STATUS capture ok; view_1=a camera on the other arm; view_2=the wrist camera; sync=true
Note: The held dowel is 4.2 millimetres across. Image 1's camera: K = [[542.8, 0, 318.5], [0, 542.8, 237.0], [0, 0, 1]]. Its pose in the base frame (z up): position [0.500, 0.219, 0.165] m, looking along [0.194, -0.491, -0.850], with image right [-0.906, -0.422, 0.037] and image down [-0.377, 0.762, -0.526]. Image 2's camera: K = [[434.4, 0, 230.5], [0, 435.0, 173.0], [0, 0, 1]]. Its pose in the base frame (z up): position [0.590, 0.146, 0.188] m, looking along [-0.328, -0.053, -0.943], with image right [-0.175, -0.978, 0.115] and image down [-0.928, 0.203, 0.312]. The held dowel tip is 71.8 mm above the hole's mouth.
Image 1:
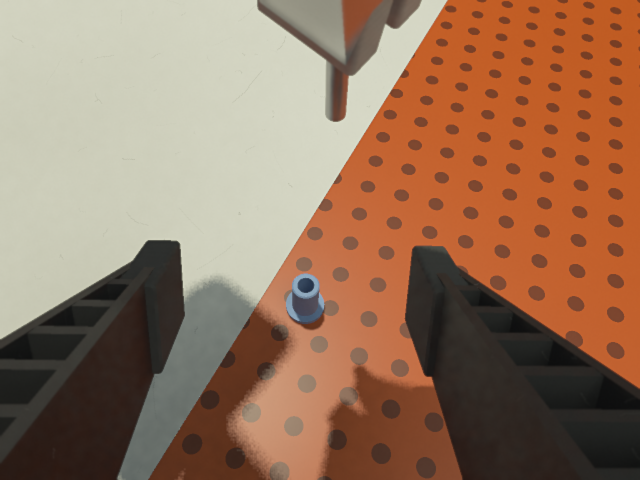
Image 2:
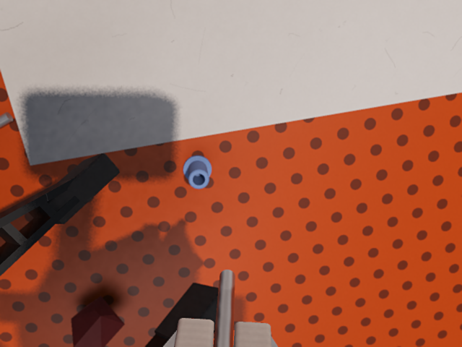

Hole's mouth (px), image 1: [305, 285]
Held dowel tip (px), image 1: [335, 113]
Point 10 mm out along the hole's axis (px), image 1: [306, 269]
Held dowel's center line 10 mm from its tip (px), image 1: [337, 79]
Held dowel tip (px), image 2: [227, 276]
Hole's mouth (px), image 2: [198, 179]
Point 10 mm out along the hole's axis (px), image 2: [200, 187]
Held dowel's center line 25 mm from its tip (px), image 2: [223, 345]
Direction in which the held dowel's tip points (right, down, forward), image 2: [0.03, -0.36, 0.93]
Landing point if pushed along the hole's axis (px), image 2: [209, 185]
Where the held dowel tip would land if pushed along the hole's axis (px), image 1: [320, 280]

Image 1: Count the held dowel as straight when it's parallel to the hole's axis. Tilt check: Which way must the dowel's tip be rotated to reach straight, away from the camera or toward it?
The tip must be rotated 9° toward the camera.

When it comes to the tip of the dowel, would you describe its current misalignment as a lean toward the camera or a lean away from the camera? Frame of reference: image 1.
Away

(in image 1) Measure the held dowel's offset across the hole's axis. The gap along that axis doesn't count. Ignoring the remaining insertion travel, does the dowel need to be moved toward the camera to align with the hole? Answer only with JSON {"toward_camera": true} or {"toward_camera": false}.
{"toward_camera": true}

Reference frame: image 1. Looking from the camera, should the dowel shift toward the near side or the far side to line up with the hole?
Near side

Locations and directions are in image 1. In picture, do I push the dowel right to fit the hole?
No

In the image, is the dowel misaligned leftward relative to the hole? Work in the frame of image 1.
No

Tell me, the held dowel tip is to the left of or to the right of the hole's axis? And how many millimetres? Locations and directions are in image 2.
Right, 3.8 mm

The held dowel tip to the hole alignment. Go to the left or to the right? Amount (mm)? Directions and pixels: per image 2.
Left, 3.8 mm
